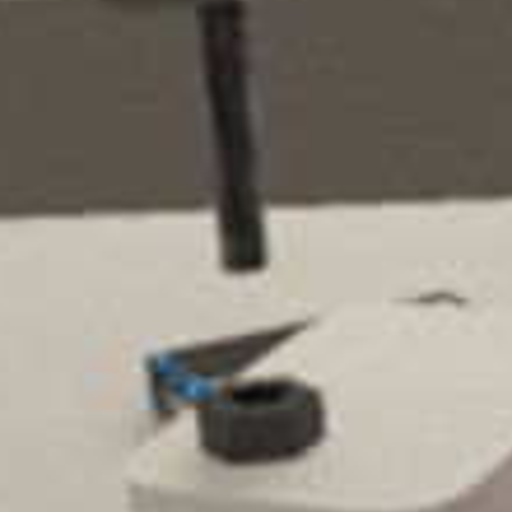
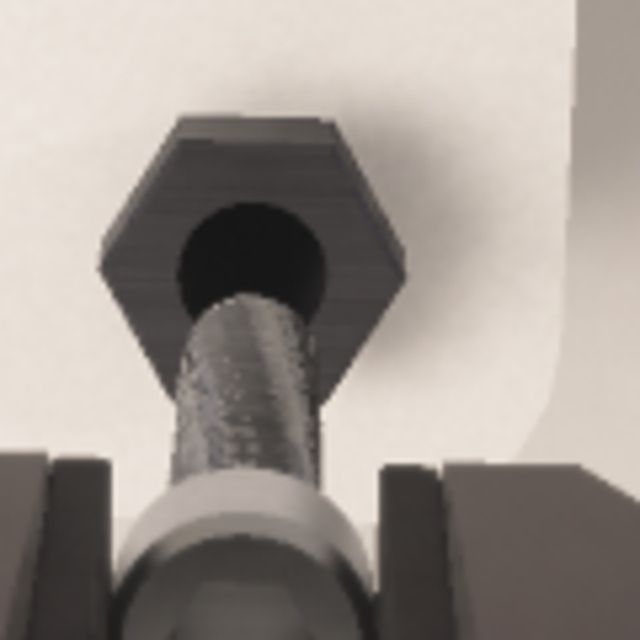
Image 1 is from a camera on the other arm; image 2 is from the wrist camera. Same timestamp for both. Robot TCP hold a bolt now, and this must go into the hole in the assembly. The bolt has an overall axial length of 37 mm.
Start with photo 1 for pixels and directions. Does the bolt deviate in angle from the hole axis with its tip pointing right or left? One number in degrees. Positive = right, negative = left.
0
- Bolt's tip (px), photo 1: (245, 268)
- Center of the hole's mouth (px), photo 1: (258, 395)
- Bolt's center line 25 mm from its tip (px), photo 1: (223, 48)
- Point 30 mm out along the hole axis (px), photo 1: (232, 138)
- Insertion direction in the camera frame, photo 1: [0.10, 0.94, 0.33]
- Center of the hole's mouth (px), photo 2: (252, 275)
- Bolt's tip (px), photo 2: (250, 360)
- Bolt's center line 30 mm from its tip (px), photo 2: (243, 584)
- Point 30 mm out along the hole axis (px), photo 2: (247, 462)
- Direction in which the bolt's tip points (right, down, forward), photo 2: [-0.01, -0.13, 0.99]
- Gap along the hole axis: 1.5 cm
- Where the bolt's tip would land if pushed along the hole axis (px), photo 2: (252, 274)
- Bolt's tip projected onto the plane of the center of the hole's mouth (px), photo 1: (258, 395)
